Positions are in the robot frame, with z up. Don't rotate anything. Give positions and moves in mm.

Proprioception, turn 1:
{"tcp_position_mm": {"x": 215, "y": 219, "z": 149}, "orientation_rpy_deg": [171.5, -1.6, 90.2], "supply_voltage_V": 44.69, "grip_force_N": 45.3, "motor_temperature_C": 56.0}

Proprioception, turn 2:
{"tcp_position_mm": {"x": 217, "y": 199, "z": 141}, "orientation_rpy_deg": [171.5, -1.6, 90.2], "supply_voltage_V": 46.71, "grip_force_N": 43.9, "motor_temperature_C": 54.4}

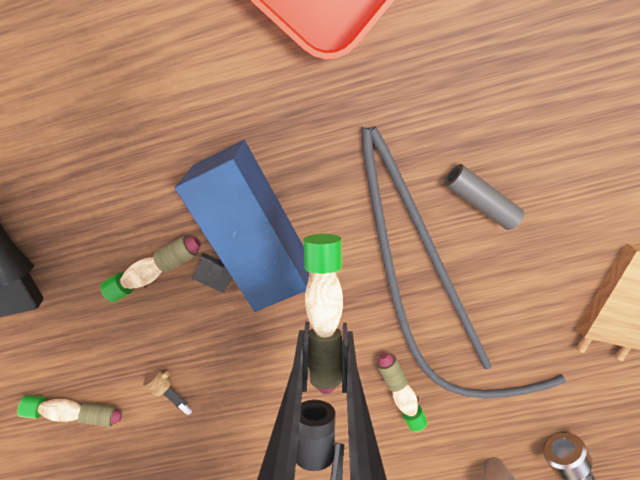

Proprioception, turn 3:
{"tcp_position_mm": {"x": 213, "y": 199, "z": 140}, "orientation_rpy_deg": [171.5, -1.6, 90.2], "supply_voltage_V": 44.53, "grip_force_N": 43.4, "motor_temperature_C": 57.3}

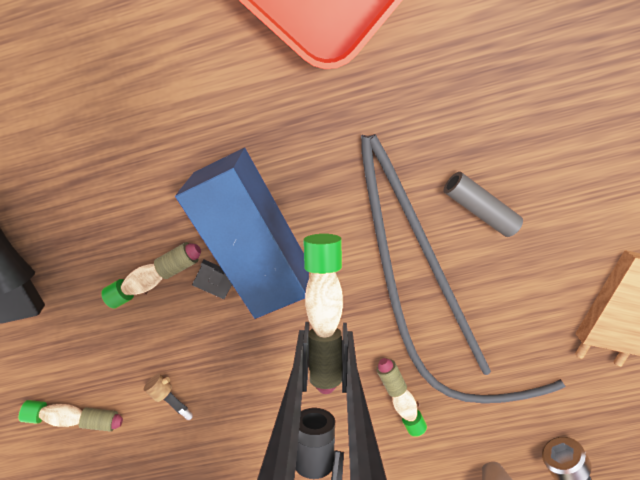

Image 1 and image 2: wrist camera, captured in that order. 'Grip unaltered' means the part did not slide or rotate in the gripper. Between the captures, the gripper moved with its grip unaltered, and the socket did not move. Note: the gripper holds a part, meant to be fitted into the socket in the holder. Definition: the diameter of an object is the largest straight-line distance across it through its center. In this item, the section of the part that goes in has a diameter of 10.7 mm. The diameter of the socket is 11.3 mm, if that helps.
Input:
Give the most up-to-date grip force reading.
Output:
43.4 N
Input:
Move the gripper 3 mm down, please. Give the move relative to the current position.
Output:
{"x": 0, "y": 0, "z": -3}
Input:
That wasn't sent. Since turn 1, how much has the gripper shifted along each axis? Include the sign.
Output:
{"x": -2, "y": -20, "z": -9}
